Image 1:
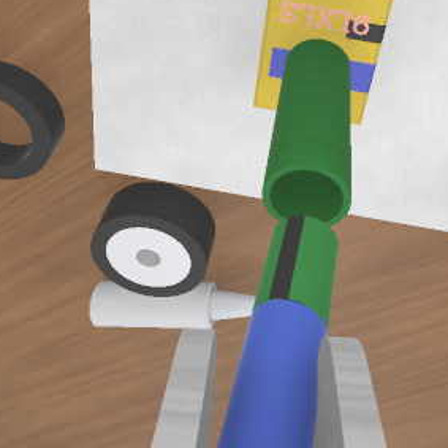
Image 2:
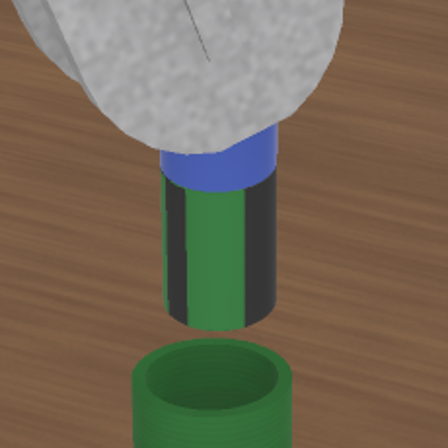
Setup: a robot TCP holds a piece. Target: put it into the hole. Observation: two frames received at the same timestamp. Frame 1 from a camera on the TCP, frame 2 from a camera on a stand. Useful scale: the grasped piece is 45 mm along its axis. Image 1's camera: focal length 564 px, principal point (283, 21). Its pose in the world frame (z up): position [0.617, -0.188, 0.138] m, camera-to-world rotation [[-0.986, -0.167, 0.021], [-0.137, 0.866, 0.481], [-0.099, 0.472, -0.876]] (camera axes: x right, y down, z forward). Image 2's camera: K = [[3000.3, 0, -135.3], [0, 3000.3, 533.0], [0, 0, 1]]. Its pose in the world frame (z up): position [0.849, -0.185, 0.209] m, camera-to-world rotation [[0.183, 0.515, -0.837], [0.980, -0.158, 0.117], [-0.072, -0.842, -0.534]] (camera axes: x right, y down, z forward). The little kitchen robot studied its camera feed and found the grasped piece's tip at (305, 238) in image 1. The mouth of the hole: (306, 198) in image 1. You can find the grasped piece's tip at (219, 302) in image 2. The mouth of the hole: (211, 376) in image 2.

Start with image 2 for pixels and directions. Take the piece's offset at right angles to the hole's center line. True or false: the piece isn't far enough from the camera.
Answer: False
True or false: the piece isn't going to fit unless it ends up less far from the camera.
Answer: True
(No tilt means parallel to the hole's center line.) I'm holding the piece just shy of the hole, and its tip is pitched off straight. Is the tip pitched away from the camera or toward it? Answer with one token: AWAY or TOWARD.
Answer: AWAY
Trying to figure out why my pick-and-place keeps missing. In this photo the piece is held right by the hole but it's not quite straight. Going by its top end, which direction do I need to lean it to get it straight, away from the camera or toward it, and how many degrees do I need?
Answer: Away from the camera, 5°
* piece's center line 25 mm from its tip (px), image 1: (274, 402)
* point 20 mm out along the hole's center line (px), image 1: (297, 307)
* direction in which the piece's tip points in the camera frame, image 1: [0.18, -0.43, 0.88]
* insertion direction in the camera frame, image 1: [0.10, -0.47, 0.88]
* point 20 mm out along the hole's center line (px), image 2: (209, 184)
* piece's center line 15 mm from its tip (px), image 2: (218, 163)
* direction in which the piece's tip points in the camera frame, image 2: [0.08, 0.79, 0.61]
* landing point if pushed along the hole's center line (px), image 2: (220, 372)
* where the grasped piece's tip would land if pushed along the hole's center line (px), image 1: (308, 203)
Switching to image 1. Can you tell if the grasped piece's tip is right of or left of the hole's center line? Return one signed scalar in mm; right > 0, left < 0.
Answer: 0.4
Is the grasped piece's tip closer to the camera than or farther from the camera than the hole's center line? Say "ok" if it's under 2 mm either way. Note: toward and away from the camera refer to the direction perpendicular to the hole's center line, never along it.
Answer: ok
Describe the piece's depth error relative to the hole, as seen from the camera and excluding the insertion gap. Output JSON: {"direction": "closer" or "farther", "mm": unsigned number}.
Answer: {"direction": "farther", "mm": 1.1}
